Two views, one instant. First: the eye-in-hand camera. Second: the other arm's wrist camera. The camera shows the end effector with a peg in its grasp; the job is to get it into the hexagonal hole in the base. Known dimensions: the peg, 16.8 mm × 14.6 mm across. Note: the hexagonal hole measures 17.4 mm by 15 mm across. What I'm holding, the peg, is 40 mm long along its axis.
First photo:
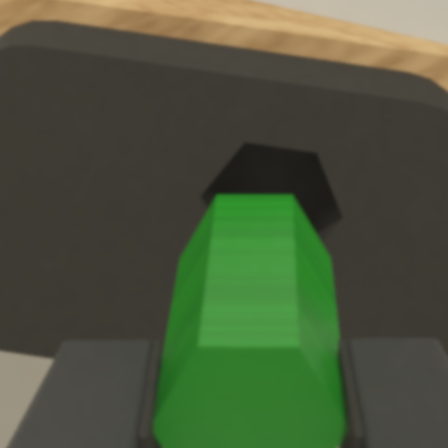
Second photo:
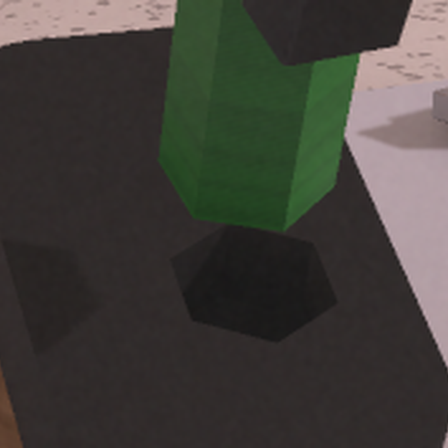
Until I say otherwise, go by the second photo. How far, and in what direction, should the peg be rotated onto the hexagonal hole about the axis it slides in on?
9.0 degrees clockwise
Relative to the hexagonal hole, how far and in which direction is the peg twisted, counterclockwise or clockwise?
It's twisted 9.0° counterclockwise.
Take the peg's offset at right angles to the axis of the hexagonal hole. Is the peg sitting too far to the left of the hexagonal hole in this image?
Yes
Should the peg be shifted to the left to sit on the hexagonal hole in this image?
No
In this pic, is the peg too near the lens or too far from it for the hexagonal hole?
Too far
